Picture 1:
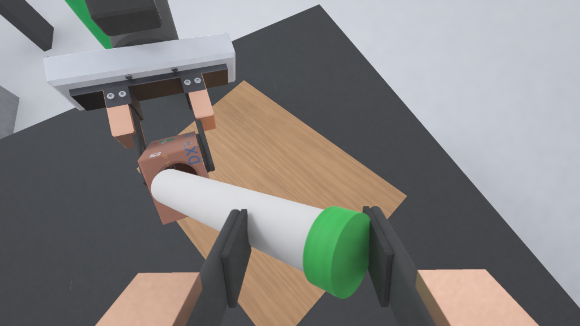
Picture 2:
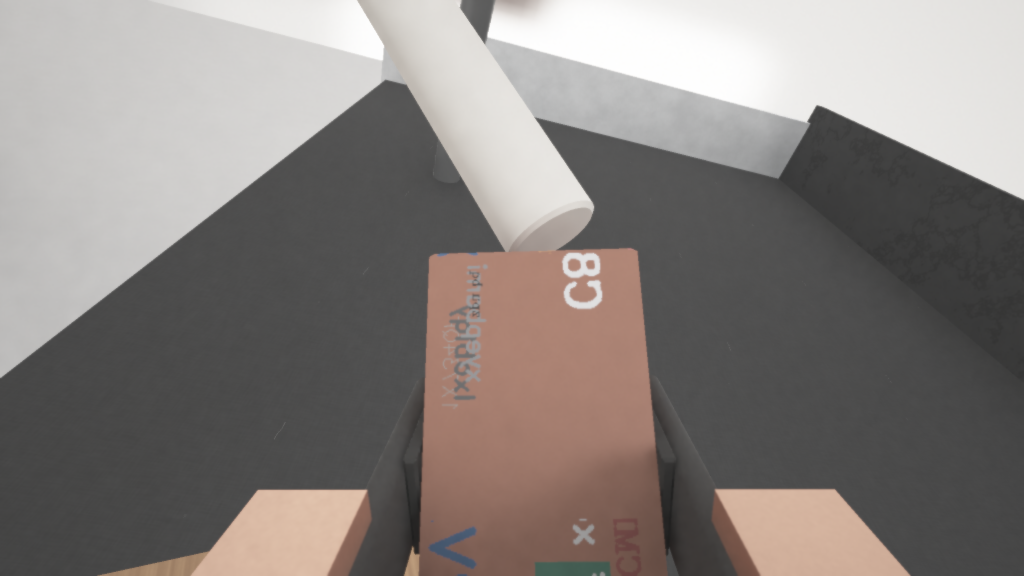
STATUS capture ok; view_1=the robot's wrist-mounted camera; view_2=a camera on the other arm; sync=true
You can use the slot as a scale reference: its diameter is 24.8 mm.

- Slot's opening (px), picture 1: (179, 181)
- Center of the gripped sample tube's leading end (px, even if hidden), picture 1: (168, 186)
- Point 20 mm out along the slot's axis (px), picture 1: (178, 191)
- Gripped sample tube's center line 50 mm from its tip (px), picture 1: (212, 202)
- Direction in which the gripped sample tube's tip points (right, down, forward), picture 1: [-0.74, -0.11, 0.66]
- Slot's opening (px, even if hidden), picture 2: (529, 281)
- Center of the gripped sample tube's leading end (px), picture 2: (553, 236)
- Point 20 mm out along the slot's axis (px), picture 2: (526, 199)
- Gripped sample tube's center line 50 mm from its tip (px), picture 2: (453, 78)
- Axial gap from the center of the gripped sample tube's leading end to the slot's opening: 0.99 cm
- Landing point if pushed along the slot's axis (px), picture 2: (555, 278)
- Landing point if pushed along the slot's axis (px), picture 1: (169, 181)
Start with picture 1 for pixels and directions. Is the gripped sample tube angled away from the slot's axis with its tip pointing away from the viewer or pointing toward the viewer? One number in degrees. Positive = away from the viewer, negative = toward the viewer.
11
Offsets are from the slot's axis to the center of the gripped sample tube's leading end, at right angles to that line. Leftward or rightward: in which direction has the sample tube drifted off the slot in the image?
Leftward
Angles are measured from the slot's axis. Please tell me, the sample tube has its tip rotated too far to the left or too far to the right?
Too far to the left.
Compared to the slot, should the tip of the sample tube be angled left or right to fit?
Right.
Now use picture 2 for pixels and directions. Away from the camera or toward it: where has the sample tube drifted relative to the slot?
Toward it
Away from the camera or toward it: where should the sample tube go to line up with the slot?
Away from it
